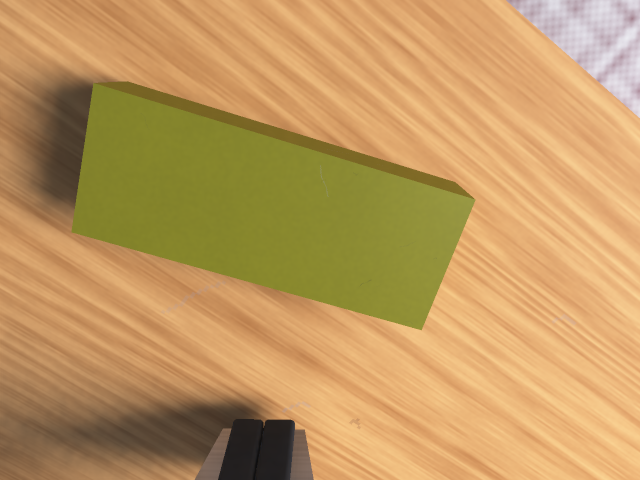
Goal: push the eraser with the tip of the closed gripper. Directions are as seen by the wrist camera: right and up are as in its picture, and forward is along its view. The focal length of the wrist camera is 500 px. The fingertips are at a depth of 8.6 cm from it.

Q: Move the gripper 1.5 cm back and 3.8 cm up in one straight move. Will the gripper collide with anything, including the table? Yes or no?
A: Yes

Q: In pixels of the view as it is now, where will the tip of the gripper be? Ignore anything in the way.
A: [257, 229]
